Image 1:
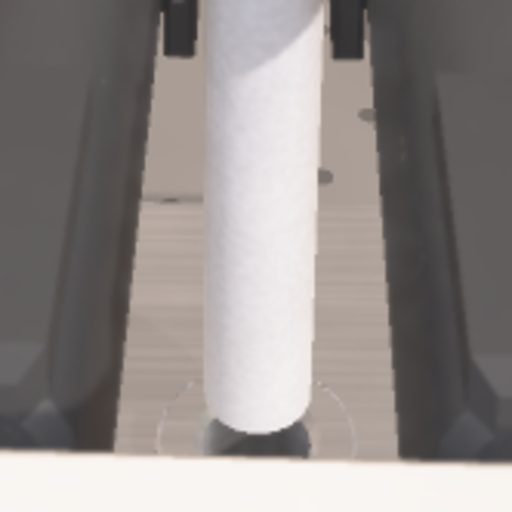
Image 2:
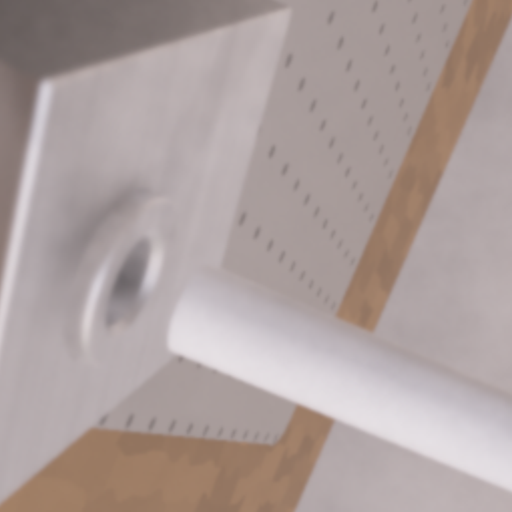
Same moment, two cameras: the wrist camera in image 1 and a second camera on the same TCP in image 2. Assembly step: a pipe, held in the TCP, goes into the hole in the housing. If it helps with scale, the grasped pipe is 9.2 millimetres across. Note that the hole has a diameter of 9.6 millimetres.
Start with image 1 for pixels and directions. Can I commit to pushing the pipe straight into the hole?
Yes. It's lined up and straight, so slide it straight in.
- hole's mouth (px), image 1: [256, 437]
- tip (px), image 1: [257, 390]
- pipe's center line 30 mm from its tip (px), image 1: [262, 109]
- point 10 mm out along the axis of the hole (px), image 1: [258, 352]
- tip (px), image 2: [191, 307]
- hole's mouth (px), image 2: [134, 283]
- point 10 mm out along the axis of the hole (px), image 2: [235, 325]
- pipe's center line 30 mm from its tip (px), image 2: [480, 428]
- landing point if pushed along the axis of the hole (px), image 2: [134, 283]
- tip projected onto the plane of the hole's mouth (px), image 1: [256, 438]
